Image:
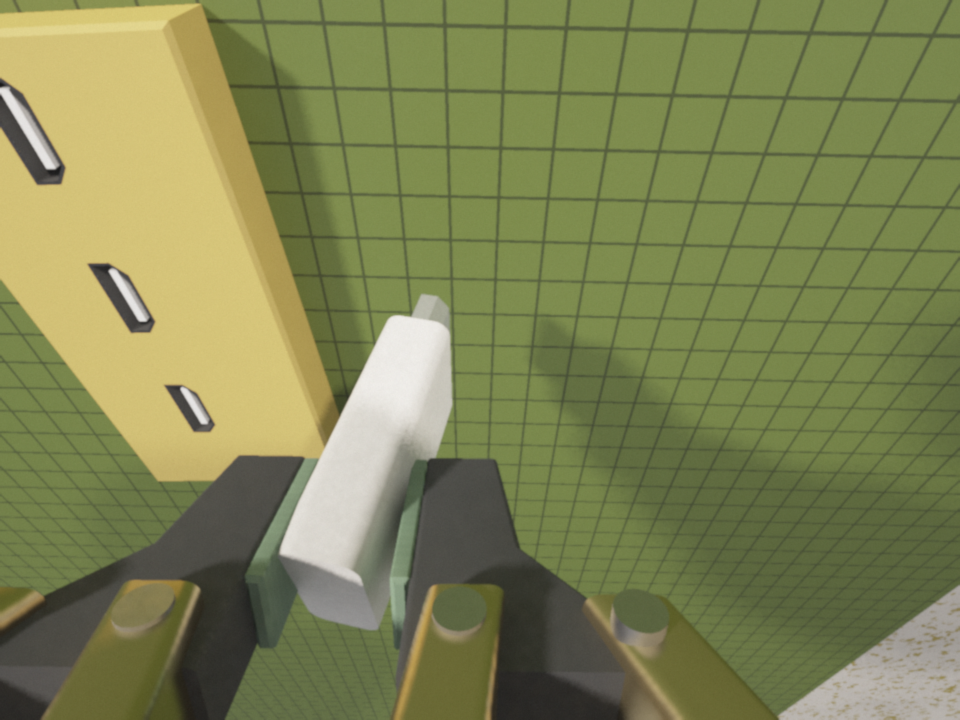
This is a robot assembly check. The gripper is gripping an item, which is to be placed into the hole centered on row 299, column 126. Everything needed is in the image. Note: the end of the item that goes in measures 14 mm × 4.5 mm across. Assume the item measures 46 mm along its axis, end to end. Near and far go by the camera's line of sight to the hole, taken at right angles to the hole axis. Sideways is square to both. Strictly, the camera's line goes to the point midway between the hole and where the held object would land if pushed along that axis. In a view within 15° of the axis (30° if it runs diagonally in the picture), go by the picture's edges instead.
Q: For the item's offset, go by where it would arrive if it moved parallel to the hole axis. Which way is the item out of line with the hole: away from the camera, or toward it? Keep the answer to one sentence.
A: It is out of line toward the camera.
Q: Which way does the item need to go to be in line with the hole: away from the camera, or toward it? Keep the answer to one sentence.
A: It needs to go away from the camera.
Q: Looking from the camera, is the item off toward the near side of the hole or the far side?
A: Near side
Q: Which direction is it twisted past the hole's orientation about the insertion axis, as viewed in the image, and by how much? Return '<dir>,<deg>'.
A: clockwise,4
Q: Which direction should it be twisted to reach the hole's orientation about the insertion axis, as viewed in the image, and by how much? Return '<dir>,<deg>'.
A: counterclockwise,4
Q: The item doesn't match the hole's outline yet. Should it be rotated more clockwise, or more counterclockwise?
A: It should be rotated more counterclockwise.
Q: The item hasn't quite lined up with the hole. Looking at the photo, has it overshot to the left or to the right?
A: It has overshot to the right.
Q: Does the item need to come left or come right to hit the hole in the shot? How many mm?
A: Left, 48.0 mm
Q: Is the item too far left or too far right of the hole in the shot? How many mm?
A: Right, 48.0 mm
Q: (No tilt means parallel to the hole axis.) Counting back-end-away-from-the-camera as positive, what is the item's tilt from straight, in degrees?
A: 9 degrees
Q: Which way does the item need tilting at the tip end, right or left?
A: Left
